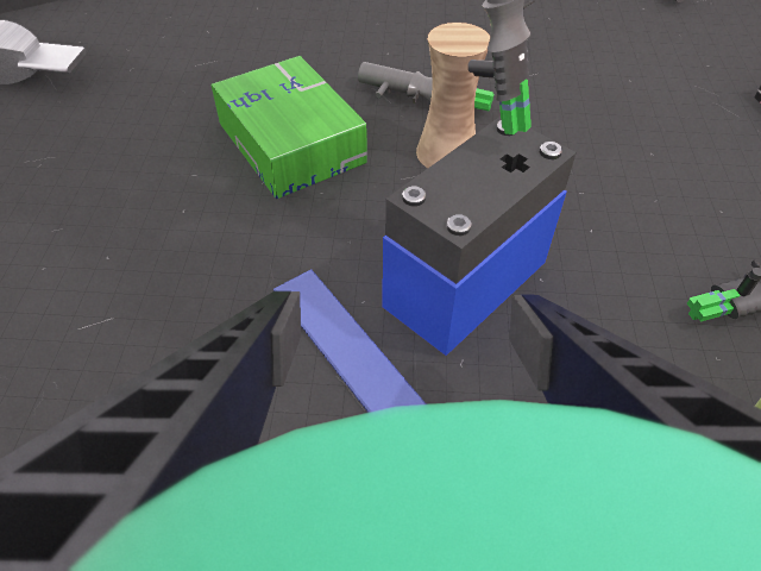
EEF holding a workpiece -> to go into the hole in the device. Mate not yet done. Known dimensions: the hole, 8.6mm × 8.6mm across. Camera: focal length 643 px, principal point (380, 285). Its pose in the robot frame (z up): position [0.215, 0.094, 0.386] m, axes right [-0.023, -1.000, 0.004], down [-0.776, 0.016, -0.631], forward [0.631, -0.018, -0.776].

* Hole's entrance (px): (514, 163)
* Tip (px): (516, 128)
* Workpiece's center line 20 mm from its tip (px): (510, 59)
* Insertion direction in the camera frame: [0.00, 0.63, 0.78]
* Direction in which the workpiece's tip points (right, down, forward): [0.21, 0.78, 0.60]
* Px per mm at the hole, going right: 3.5
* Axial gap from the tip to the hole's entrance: 8.5 mm
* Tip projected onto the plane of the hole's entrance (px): (511, 151)

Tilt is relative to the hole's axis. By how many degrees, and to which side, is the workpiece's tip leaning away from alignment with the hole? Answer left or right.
15 degrees, right

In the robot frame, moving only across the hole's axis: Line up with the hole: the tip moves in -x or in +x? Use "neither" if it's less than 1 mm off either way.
-x

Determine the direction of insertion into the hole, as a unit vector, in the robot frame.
[0.00, 0.00, -1.00]

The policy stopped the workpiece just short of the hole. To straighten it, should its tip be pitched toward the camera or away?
Its tip should be pitched away from the camera.

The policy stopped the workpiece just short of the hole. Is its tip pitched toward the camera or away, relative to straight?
Its tip is pitched toward the camera.

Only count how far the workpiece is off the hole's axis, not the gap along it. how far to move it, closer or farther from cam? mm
closer, 4.9 mm

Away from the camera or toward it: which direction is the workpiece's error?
Away from the camera.

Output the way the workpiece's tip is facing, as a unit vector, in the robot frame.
[-0.23, -0.20, -0.95]

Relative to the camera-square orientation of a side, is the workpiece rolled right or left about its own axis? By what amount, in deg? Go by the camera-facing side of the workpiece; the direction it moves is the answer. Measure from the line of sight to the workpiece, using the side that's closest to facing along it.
34° left

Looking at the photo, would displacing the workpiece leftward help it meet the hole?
No

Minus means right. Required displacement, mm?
-1.6 mm
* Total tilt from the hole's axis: 18°
